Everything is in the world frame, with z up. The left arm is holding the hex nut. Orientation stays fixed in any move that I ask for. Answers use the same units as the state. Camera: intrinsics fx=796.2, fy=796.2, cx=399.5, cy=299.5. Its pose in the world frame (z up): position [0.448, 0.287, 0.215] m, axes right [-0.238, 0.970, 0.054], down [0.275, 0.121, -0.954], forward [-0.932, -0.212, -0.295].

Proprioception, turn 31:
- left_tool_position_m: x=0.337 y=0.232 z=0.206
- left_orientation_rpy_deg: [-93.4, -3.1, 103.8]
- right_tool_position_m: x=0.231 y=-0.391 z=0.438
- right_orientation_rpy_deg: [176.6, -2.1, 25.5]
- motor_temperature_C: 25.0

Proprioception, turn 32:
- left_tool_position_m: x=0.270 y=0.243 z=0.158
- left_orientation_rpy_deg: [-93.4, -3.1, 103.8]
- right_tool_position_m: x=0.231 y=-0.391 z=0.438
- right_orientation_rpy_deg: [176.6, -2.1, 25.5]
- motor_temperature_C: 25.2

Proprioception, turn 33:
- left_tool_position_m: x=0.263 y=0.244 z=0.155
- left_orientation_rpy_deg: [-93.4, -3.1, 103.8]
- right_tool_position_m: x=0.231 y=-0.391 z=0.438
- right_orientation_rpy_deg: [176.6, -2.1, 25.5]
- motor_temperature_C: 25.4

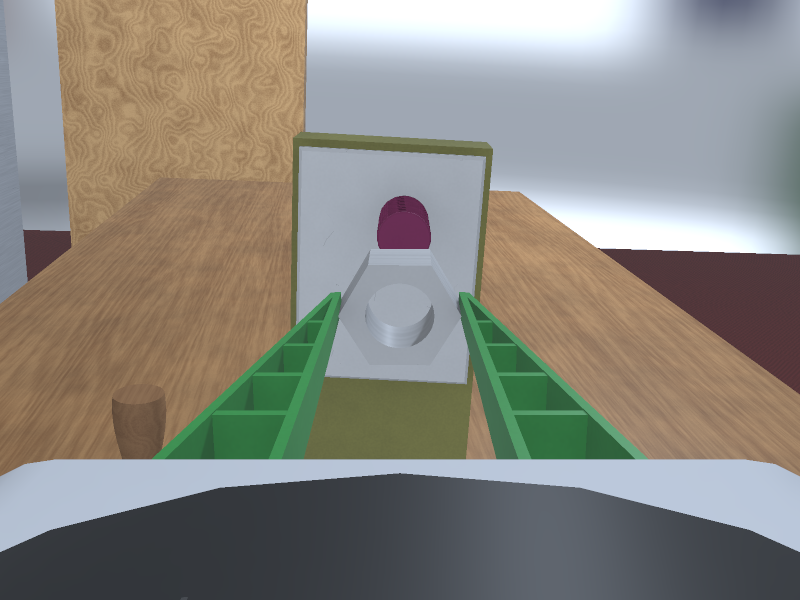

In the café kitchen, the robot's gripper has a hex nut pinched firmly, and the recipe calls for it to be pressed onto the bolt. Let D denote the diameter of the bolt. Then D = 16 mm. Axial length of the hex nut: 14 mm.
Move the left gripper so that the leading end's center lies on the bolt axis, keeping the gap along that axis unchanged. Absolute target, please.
x=0.263 y=0.245 z=0.164

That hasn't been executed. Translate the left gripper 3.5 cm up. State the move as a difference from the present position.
x=0.000 y=0.000 z=0.035
